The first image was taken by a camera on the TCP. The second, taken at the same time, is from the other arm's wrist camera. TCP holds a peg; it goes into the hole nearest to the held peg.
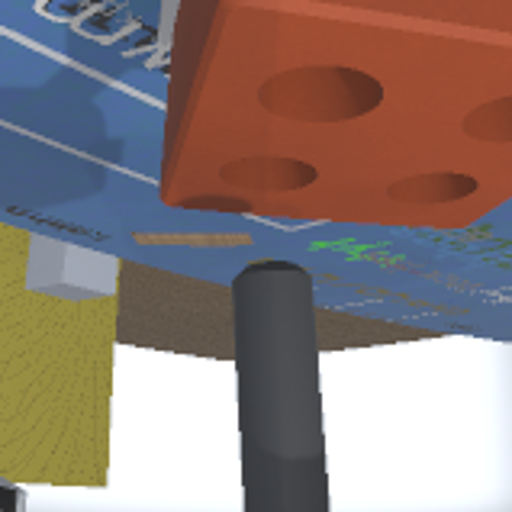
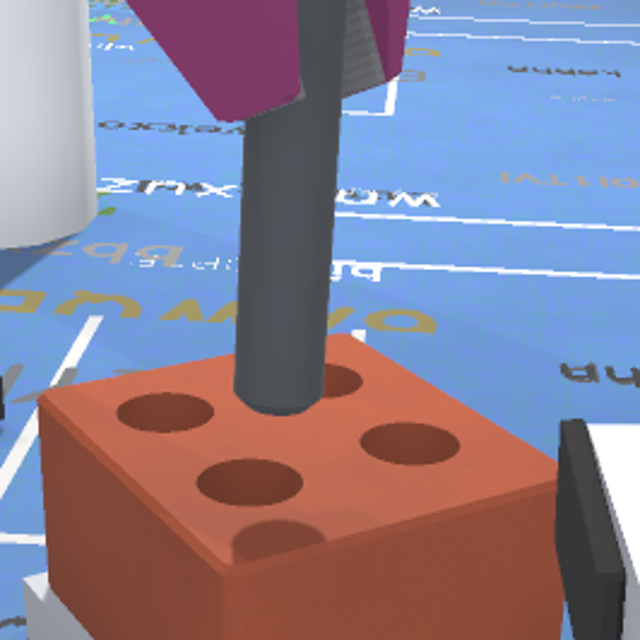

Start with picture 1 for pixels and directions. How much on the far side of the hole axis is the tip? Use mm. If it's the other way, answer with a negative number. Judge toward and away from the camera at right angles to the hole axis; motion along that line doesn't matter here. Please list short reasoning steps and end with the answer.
Picture 1: tip at (271, 268), hole at (268, 175)
Picture 2: tip at (277, 404), hole at (250, 481)
Let g be the gap along the axis, d the offset away from picture 1's camera, and s the offset to the right in picture 1
s ≈ 0.6 mm
In picture 1 it looks 15.3 mm out along the axis: 0.93 g + 0.36 d = 15.3
In picture 2 it looks 11.2 mm out along the axis: 0.89 g - 0.34 d + 0.3 s = 11.2
Solving: g = 14.4 mm, d = 5.3 mm
Answer: 5.3

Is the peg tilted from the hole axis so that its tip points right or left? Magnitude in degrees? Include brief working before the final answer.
Tip at (271, 268)
30 mm back along its center line: (283, 451)
If it were straight, that would be at (269, 452)
The difference has a component of 13.2 px right
At about 6.55 px/mm, that's 13.2 / 6.55 = 2.0 mm
Its rear end leans asin(2.0 / 30) = 4° that way, so its tip points left
Answer: left, 4°

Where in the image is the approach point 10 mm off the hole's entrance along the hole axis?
(267, 233)

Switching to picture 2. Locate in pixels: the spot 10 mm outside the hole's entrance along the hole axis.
(250, 422)

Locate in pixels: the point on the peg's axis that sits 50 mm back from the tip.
(296, 52)

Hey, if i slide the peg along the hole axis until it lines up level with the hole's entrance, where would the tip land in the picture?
(276, 492)

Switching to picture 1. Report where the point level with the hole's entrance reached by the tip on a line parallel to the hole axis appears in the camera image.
(272, 186)
